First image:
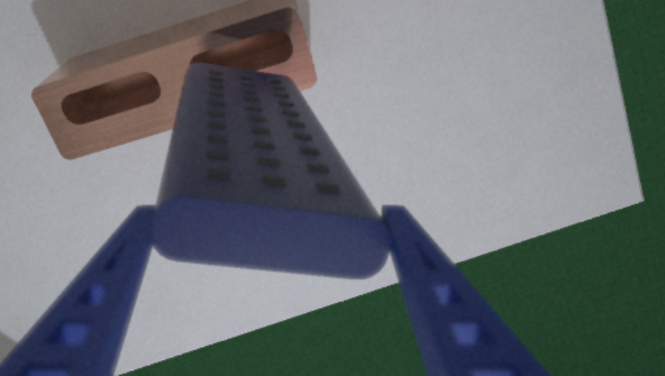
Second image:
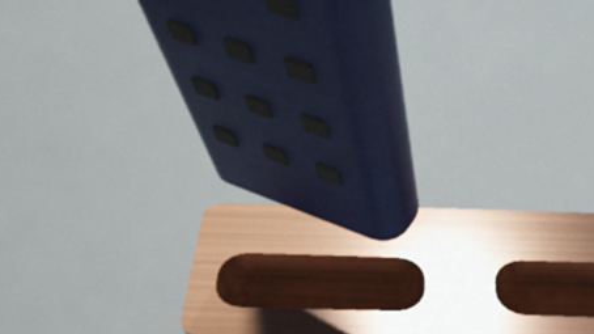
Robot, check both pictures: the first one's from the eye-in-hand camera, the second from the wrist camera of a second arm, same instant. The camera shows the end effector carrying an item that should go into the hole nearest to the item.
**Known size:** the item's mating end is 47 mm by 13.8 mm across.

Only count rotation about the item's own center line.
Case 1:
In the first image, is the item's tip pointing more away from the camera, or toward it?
Away
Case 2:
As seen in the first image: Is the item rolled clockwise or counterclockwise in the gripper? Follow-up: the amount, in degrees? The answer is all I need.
Clockwise, 10°
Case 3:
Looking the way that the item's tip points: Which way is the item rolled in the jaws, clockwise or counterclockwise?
Clockwise
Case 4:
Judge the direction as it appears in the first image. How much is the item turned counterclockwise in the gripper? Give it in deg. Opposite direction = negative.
-10
